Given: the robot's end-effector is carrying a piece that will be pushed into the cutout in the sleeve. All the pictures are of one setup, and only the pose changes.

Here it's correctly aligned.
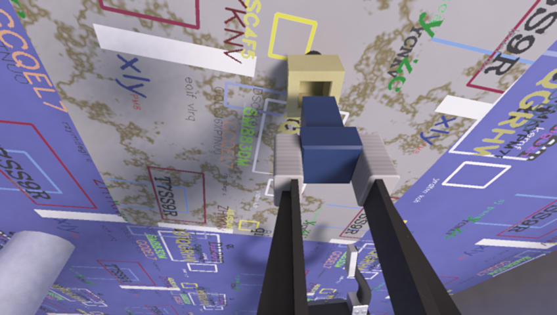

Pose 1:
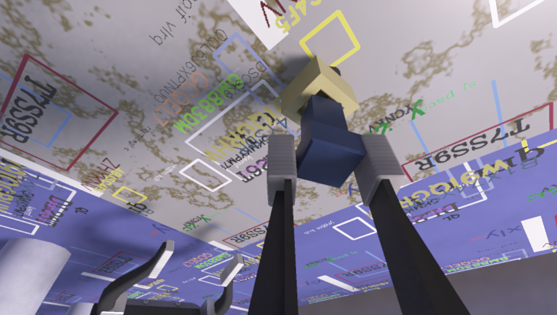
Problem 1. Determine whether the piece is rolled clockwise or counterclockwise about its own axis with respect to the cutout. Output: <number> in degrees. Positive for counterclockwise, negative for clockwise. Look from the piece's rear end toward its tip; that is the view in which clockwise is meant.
22

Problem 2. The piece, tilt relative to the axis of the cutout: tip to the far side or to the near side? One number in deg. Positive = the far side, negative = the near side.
3

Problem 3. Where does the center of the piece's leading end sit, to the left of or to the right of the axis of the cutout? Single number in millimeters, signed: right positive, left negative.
0
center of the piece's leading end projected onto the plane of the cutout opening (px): [319, 109]
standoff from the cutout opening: 1 mm

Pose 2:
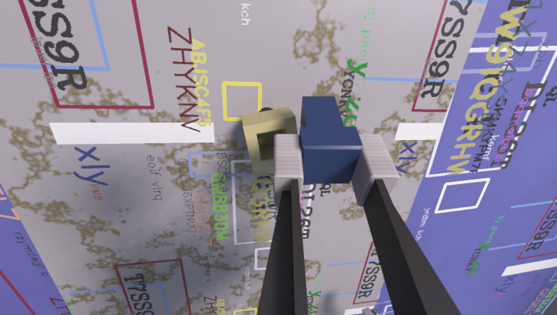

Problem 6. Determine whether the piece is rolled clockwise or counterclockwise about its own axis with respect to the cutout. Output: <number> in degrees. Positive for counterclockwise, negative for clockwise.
-7

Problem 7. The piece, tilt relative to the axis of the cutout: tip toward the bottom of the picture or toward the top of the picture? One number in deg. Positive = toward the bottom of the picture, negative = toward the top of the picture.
-19

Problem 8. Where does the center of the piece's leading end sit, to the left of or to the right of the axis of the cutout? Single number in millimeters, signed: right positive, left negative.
23
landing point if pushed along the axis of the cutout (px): [313, 106]
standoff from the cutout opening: 6 mm

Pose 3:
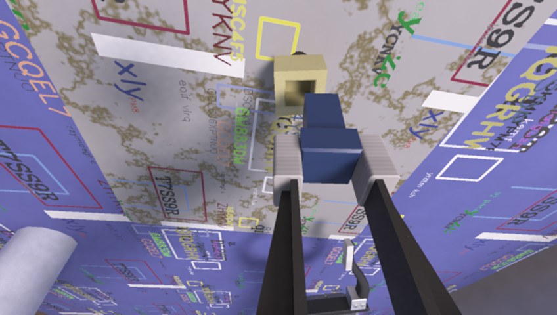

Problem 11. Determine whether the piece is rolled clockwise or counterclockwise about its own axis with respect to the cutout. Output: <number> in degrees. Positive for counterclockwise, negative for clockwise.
-2

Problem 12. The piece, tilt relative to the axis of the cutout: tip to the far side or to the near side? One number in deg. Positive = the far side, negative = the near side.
-4

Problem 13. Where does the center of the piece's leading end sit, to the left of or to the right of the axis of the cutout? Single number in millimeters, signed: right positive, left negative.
10
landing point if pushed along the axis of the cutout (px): [315, 86]
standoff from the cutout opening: 20 mm

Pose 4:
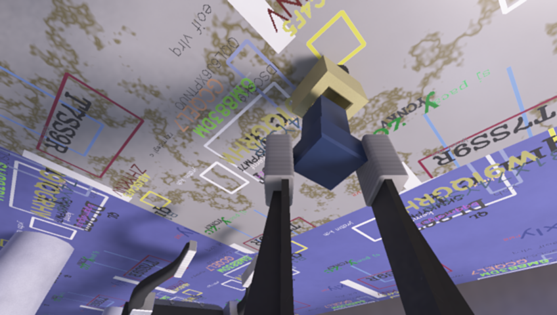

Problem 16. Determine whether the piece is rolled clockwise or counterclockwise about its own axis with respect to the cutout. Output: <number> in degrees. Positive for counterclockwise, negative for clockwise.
3

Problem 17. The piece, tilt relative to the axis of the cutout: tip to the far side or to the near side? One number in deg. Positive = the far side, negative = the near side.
5

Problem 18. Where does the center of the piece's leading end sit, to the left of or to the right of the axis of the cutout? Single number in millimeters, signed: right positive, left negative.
-4
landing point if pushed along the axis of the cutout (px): [322, 107]
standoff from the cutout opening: 6 mm
